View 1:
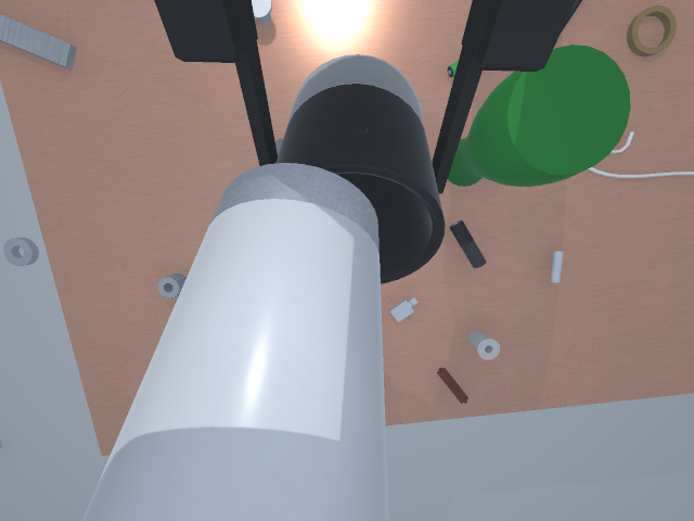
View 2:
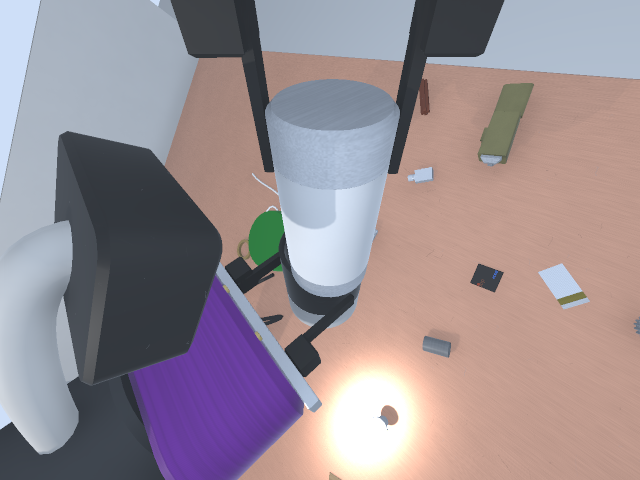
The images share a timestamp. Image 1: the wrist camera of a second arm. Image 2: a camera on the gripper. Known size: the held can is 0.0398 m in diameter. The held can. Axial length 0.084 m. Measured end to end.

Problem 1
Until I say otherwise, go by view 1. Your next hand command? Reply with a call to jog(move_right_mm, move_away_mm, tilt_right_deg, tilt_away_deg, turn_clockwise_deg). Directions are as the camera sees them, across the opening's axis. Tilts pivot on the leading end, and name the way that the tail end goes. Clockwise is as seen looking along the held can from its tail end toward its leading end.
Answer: jog(13.8, 5.7, 0, 0, 0)
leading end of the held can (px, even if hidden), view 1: (302, 223)
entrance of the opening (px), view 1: (351, 242)
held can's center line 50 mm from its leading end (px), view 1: (261, 453)
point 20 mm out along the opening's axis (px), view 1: (349, 306)
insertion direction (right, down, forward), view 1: [0.04, -0.81, 0.58]
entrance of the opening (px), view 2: (323, 244)
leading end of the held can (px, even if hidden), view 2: (328, 265)
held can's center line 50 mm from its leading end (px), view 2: (330, 192)
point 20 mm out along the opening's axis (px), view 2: (322, 220)
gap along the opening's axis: 0.1 mm
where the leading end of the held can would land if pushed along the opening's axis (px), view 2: (328, 265)
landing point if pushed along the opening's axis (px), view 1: (302, 222)
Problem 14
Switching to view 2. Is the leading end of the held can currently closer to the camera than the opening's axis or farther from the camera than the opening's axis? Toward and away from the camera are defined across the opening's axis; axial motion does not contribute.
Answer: closer
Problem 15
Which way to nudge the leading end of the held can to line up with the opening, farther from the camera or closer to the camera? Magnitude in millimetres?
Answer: farther, 14.6 mm
